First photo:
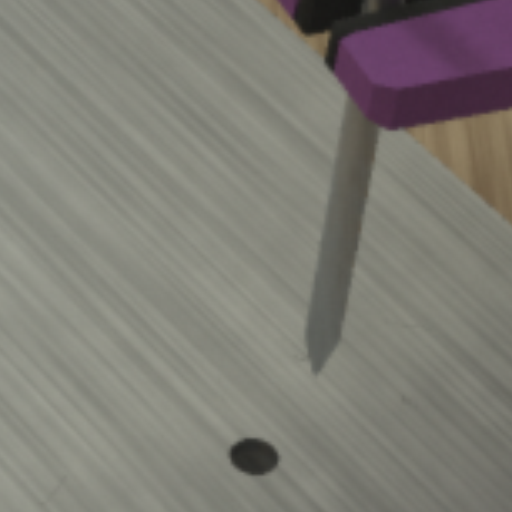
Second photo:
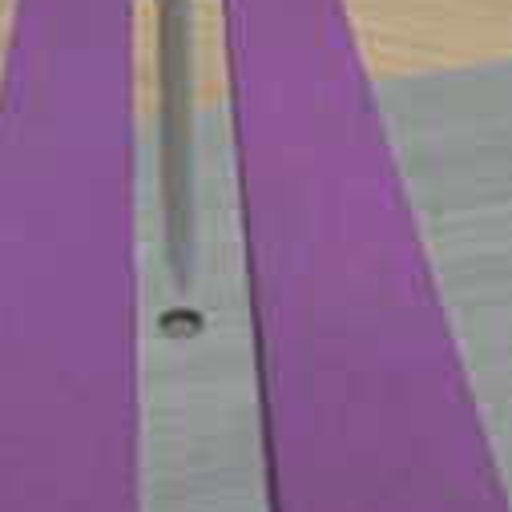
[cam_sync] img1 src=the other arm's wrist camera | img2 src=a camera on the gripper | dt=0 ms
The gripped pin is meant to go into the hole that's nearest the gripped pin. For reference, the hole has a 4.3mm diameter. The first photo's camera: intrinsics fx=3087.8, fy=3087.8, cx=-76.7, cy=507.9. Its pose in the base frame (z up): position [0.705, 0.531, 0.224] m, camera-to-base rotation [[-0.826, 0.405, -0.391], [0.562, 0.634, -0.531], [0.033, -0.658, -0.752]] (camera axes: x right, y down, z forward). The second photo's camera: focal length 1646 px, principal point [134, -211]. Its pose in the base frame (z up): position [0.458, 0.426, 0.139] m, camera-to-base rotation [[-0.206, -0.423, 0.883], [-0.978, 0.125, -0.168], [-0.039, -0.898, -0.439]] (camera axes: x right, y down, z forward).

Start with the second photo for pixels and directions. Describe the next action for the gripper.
Move the gripped pin 4.9 mm away from the camera. Then slide it straight in.

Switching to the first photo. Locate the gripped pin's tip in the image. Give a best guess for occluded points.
[315, 374]

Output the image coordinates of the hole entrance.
[254, 456]

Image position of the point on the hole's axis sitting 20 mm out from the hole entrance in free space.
[281, 294]

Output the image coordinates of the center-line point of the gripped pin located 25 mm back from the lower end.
[355, 156]

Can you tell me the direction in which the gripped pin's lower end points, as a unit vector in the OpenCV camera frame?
[-0.03, 0.66, 0.75]

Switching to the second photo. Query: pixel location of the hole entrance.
[180, 324]

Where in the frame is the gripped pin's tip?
[182, 294]

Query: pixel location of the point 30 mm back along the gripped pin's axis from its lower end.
[175, 15]

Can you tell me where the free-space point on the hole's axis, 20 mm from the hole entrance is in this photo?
[175, 156]

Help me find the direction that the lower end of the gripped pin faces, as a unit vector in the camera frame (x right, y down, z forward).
[0.03, 0.90, 0.44]

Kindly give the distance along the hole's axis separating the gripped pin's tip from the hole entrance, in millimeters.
8.4 mm

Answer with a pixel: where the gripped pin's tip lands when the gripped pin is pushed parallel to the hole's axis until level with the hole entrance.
[185, 363]

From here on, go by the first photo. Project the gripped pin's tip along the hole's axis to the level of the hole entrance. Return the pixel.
[303, 440]

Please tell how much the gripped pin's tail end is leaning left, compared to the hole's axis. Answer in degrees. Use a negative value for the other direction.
0
